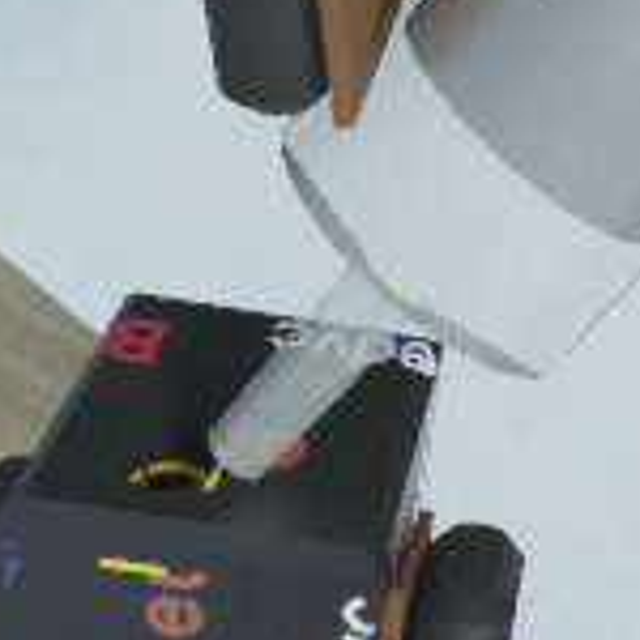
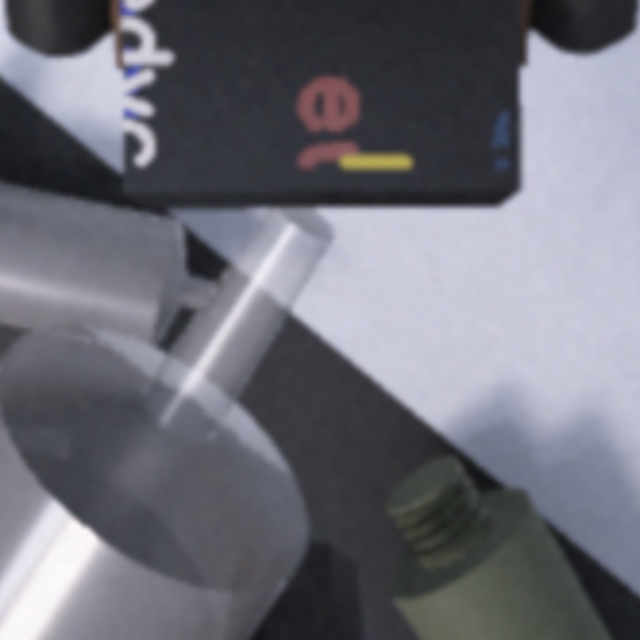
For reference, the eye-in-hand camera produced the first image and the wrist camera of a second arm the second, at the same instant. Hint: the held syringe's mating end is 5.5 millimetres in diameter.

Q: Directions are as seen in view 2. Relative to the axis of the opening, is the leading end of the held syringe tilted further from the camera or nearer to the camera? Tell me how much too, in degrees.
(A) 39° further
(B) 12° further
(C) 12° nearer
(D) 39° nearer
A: C
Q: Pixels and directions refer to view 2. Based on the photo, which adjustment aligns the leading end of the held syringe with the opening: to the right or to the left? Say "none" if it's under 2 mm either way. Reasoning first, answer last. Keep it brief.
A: Leading end at (305, 217), opening at (370, 191)
Gap along the axis ≈ 1.6 mm
Pushed straight in, it lands at (305, 193)
Its miss has a component of 65.3 px to the left
Scale that way ≈ 15.51 px/mm
Offset = 65.3 / 15.51 = 4.2 mm
Answer: right
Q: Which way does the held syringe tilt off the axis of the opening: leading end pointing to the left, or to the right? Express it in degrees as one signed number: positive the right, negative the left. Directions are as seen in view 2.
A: 32
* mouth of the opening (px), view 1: (170, 459)
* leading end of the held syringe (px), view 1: (235, 453)
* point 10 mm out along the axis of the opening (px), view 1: (181, 333)
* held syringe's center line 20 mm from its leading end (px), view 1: (436, 231)
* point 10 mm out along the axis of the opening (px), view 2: (372, 348)
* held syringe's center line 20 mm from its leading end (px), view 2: (150, 457)
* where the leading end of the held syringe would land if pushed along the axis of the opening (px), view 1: (233, 472)
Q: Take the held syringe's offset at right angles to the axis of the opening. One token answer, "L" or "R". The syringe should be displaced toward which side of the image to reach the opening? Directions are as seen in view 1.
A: L
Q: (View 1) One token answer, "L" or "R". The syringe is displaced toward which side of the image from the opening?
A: R
